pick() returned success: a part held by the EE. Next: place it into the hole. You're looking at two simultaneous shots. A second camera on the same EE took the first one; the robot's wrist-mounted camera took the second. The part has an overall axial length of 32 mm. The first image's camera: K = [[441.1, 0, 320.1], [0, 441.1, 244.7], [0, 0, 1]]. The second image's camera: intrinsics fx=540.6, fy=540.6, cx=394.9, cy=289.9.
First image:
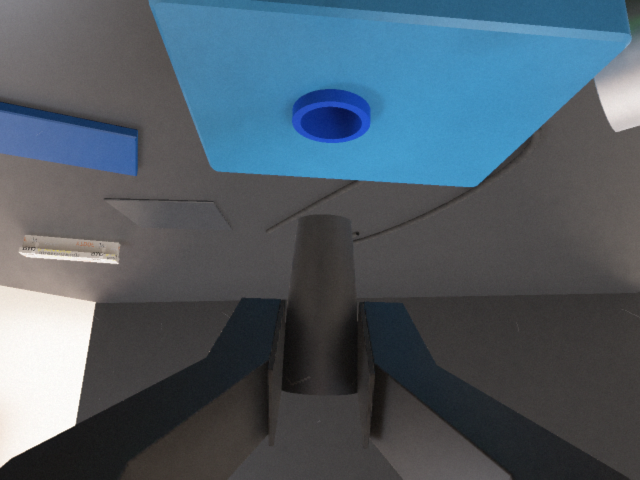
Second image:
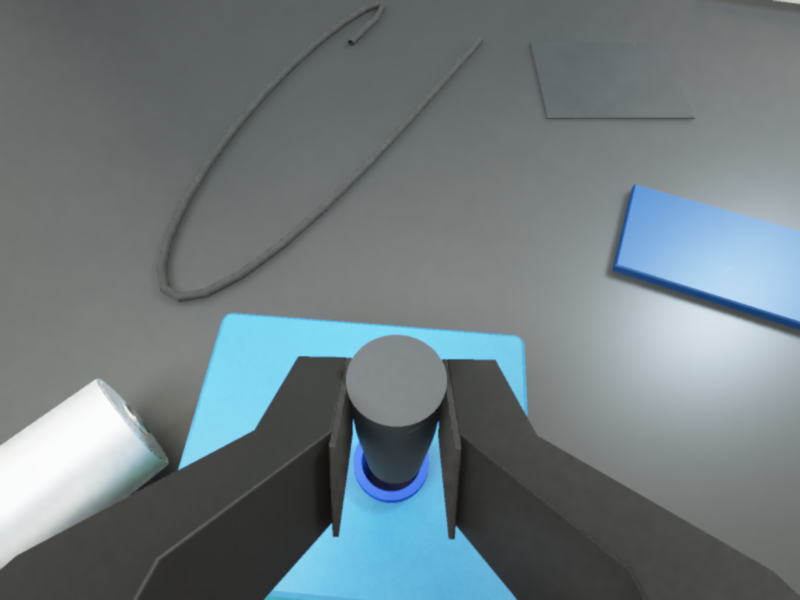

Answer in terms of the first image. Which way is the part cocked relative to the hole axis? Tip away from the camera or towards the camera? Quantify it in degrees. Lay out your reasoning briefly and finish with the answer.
If it were straight, the part would be seen about 72° from end-on
It's seen about 75° from end-on
Its back end leans 75 - 72 = 3° away from the camera, so its tip points towards the camera
So: 3° towards
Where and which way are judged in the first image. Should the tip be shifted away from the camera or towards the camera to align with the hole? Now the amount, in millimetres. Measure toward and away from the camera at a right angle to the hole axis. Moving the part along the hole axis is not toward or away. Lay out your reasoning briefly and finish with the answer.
The first image: tip at [324, 221], hole at [331, 124]
The second image: tip at [395, 454], hole at [391, 460]
Let g be the gap along the axis, d the offset away from the first image's camera, and s the offset to the right in the first image
s ≈ -0.8 mm
In the first image it looks 19.0 mm out along the axis: 0.86 g + 0.51 d = 19.0
In the second image it looks 1.0 mm out along the axis: 0.25 g + 0.97 d + 0.01 s = 1.0
Solving: g = 25.4 mm, d = -5.5 mm
So: 5.5 mm away
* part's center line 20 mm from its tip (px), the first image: [321, 322]
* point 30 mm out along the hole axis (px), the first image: [327, 251]
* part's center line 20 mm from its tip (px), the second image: [395, 412]
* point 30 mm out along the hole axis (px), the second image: [391, 417]
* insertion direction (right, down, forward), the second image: [-0.01, 0.53, 0.85]
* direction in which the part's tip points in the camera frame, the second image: [-0.01, 0.58, 0.81]
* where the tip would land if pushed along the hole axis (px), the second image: [394, 485]
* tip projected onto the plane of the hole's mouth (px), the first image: [328, 110]
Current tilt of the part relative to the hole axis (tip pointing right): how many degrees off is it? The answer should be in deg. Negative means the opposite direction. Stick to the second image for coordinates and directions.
0
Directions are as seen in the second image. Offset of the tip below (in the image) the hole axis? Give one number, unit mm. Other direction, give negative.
5.6
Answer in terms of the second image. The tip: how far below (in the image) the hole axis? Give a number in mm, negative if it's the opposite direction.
5.6
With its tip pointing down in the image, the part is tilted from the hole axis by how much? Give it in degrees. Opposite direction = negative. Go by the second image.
3
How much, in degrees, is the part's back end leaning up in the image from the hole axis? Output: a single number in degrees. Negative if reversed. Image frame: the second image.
3
